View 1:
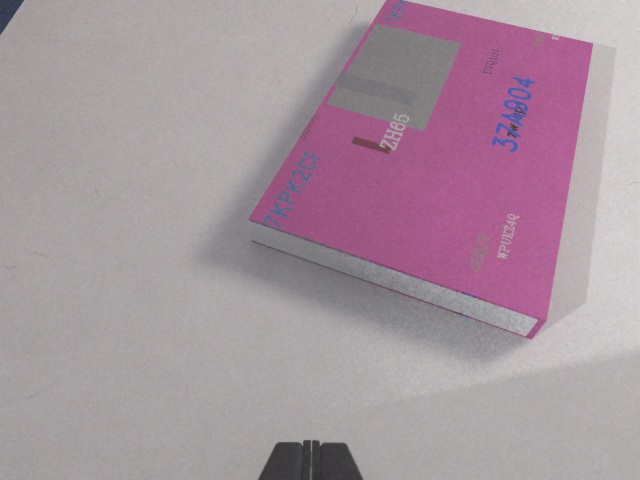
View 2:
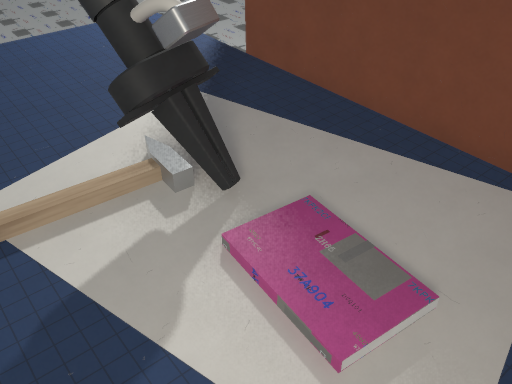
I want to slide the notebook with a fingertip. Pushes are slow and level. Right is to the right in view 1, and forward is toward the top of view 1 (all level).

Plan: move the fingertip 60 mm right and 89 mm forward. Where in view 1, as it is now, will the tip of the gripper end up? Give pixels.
(480, 204)

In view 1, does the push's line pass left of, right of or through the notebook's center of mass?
Right of it

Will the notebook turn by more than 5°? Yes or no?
Yes
